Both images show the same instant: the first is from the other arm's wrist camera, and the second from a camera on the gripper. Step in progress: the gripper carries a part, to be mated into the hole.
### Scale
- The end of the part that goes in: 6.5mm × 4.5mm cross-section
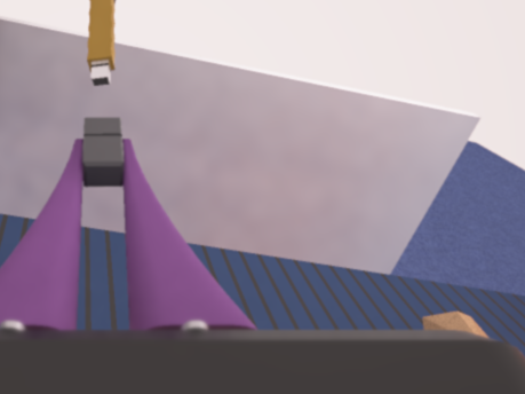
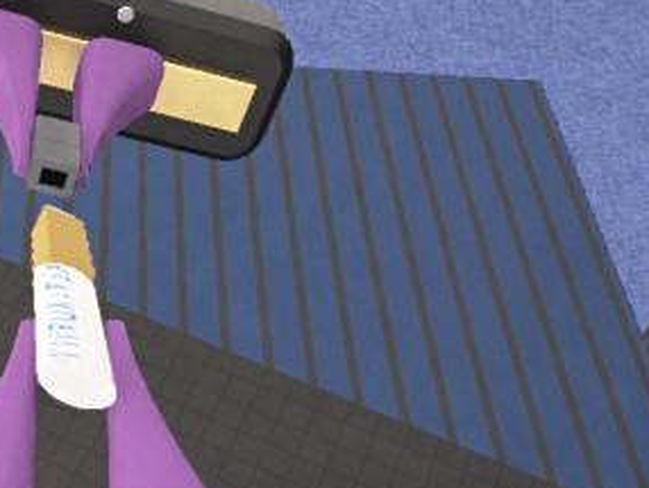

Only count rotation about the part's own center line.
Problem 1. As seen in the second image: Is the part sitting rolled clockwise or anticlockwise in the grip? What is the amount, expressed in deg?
25° clockwise
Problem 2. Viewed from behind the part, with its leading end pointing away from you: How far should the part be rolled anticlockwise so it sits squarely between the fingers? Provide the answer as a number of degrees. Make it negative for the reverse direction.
25
